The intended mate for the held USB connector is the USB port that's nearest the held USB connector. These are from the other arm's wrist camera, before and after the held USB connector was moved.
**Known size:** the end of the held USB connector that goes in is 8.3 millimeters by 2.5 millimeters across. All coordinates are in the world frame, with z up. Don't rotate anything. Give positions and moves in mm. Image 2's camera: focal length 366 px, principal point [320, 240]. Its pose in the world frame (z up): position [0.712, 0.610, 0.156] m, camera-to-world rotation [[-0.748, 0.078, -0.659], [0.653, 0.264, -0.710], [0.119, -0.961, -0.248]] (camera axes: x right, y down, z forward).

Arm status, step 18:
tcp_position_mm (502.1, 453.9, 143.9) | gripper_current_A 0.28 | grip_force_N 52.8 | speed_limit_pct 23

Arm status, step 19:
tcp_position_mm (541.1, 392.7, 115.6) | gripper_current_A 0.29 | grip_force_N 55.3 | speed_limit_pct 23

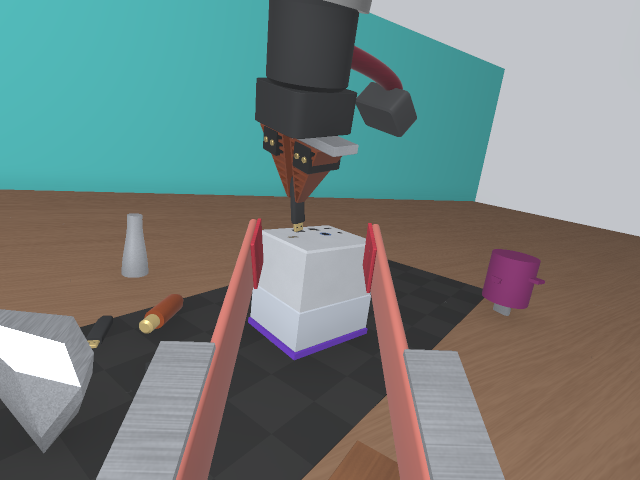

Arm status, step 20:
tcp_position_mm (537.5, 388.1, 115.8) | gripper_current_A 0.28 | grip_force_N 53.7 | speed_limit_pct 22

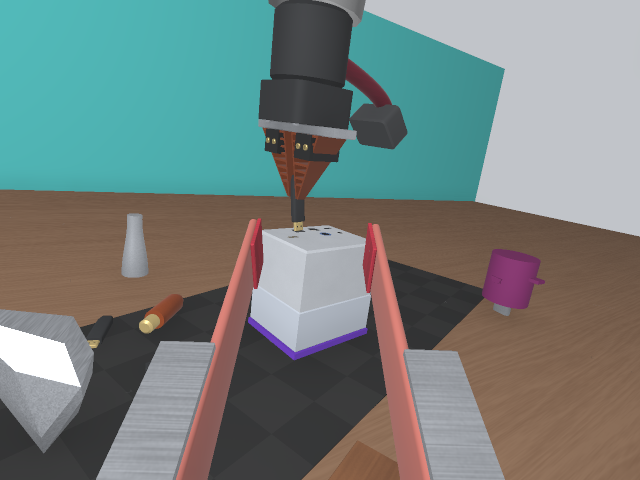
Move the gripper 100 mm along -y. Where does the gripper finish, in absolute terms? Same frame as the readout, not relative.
(537.5, 288.1, 115.8)
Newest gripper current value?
0.28 A
